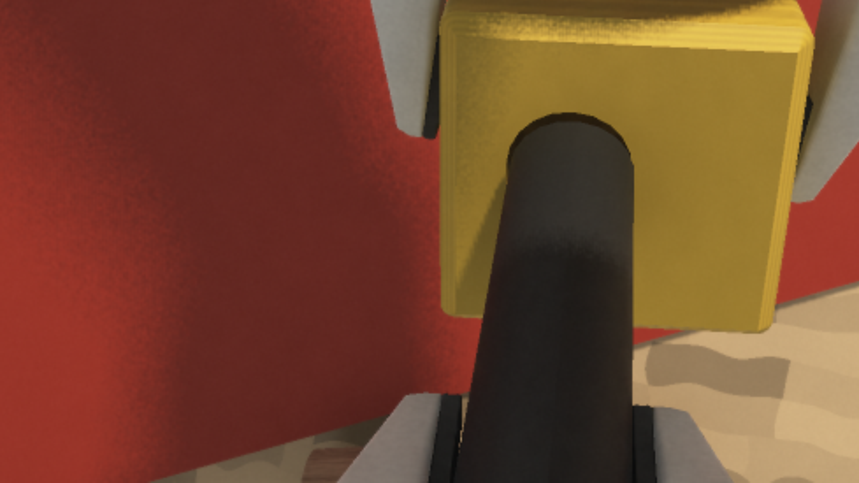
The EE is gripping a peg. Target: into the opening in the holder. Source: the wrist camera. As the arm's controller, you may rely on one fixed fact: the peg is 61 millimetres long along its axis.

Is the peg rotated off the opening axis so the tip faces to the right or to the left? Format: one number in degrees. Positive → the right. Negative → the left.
2
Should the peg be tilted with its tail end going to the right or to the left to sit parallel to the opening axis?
right
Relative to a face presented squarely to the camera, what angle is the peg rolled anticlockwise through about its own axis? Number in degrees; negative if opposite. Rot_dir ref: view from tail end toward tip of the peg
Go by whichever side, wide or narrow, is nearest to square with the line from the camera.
-2
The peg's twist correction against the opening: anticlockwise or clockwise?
The twist correction is anticlockwise.
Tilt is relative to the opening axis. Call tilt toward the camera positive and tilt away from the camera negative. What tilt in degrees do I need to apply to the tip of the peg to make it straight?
-5°
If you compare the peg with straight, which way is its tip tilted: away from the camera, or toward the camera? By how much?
Toward the camera, 5 degrees
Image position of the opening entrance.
(567, 190)
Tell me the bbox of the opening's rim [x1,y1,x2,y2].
[505, 112, 631, 263]
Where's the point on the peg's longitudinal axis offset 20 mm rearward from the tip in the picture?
(557, 310)
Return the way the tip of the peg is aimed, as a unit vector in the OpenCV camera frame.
[0.09, -0.49, 0.87]
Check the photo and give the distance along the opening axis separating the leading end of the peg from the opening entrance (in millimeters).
1.1
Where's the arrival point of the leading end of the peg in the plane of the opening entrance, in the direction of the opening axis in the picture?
(568, 190)
